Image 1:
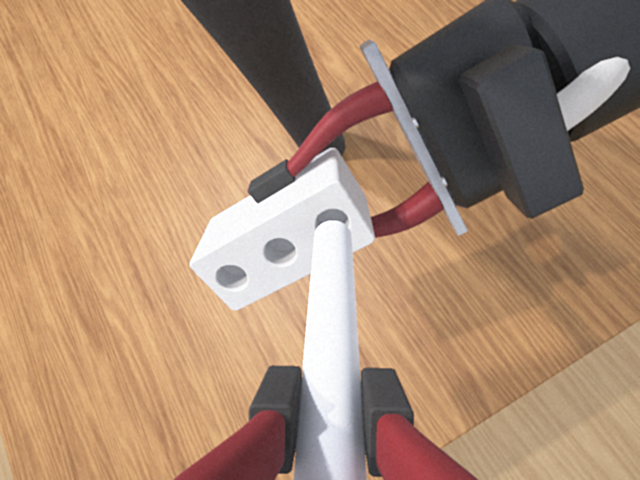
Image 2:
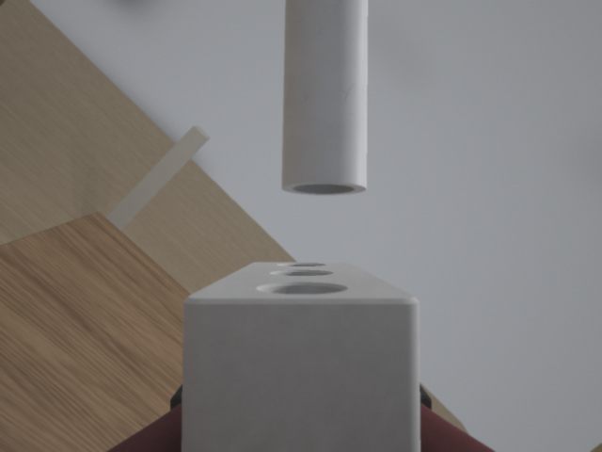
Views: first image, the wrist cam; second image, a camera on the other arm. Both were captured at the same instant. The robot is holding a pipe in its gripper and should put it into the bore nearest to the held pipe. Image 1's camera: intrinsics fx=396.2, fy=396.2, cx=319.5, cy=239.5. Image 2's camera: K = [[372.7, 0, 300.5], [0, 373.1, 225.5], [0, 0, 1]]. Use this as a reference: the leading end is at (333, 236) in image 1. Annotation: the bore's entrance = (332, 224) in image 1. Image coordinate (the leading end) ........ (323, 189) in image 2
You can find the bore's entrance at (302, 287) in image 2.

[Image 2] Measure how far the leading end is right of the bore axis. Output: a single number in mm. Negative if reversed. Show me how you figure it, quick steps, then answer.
Leading end at (323, 189), bore at (302, 287)
Gap along the axis ≈ 18.5 mm
Pushed straight in, it lands at (323, 289)
Its miss has a component of 21.7 px right
Scale that way ≈ 5.31 px/mm
Offset = 21.7 / 5.31 = 4.1 mm
So: 4.1
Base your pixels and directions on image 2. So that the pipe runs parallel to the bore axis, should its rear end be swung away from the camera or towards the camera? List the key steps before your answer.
If it were straight, the pipe would be seen about 97° from end-on
It's seen about 99° from end-on
Its rear end leans 99 - 97 = 2° away from the camera, so its leading end points towards the camera
So: towards
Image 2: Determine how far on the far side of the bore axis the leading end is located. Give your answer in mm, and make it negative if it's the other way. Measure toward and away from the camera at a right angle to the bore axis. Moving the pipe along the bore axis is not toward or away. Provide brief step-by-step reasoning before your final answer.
Image 2: leading end at (323, 189), bore at (302, 287)
Image 1: leading end at (333, 236), bore at (332, 224)
Let g be the gap along the axis, d the offset away from image 2's camera, and s the offset to the right in image 2
s ≈ 4.1 mm
In image 2 it looks 18.1 mm out along the axis: 0.99 g + 0.13 d = 18.1
In image 1 it looks 0.0 mm across the axis (right is positive): -0.89 d - 0.45 s = 0.0
Solving: g = 18.6 mm, d = -2.1 mm
So: -2.1
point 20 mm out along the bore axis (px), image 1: (333, 247)
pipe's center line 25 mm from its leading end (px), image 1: (332, 271)
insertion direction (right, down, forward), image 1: [0.00, -0.53, 0.85]
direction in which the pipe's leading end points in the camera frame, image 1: [0.04, -0.53, 0.85]
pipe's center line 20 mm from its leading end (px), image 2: (325, 84)
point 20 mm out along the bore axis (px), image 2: (302, 183)
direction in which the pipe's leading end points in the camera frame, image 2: [-0.02, 1.00, -0.06]
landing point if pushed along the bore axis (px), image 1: (332, 216)
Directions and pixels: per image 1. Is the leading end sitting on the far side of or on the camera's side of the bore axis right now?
camera's side
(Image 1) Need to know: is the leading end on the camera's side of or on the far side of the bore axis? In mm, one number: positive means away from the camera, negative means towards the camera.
-4.6
